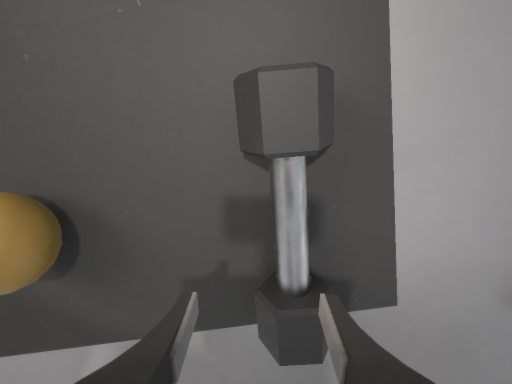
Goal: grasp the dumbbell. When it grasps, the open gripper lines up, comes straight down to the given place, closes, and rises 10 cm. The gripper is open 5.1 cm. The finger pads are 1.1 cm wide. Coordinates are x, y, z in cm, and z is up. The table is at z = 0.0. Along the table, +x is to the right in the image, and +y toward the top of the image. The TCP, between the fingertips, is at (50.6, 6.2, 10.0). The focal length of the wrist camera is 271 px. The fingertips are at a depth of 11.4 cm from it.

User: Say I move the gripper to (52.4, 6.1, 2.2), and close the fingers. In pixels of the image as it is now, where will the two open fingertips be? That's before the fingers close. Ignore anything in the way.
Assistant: (247, 228) and (321, 229)

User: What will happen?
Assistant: It's held firmly, and lifts cleanly.

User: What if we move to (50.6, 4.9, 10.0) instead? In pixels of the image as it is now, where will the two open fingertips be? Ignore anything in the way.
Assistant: (199, 327) and (317, 329)

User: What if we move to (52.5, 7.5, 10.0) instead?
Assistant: (241, 276) and (367, 277)

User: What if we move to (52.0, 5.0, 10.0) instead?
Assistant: (232, 325) and (350, 327)

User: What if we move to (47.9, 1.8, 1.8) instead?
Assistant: (190, 278) and (257, 279)
